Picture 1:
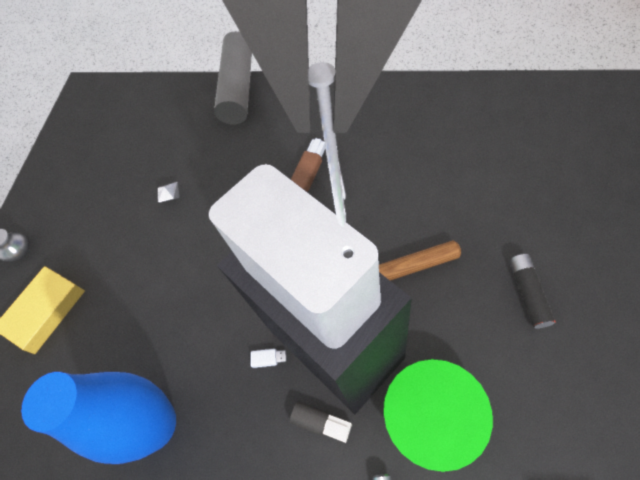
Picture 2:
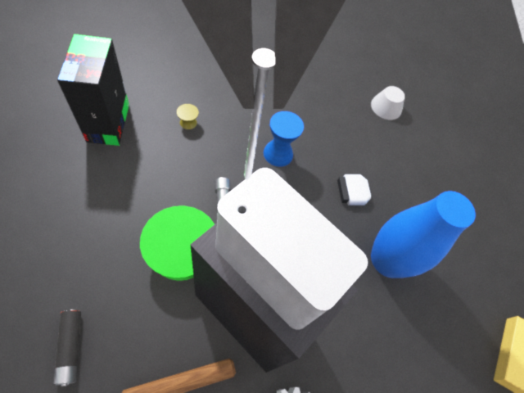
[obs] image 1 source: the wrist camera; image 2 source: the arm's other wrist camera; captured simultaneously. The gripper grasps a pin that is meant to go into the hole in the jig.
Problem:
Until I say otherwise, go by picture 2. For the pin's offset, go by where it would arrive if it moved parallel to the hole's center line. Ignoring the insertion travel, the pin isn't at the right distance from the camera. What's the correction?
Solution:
Bring it closer to the camera.

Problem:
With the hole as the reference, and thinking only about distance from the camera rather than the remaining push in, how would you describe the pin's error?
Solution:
Further from the camera than the target

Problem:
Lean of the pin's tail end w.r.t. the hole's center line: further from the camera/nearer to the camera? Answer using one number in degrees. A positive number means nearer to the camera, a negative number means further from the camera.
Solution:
1

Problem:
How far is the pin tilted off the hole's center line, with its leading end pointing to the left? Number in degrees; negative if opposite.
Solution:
-1

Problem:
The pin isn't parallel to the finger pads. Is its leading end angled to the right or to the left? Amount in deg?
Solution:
left, 6 degrees
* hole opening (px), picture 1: [347, 252]
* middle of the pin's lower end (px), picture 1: [342, 226]
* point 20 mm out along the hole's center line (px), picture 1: [342, 226]
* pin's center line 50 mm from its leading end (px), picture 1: [326, 115]
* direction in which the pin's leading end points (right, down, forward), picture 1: [0.11, 0.46, 0.88]
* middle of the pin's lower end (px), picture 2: [246, 180]
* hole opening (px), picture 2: [242, 209]
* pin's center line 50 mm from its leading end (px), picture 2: [259, 91]
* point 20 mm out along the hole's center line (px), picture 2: [246, 187]
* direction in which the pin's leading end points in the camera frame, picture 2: [-0.11, 0.44, 0.89]
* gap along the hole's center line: 22 mm
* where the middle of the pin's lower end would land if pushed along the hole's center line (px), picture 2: [242, 206]
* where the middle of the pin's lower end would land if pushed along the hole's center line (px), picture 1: [348, 256]

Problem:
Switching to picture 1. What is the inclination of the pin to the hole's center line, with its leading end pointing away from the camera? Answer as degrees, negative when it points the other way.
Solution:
-1
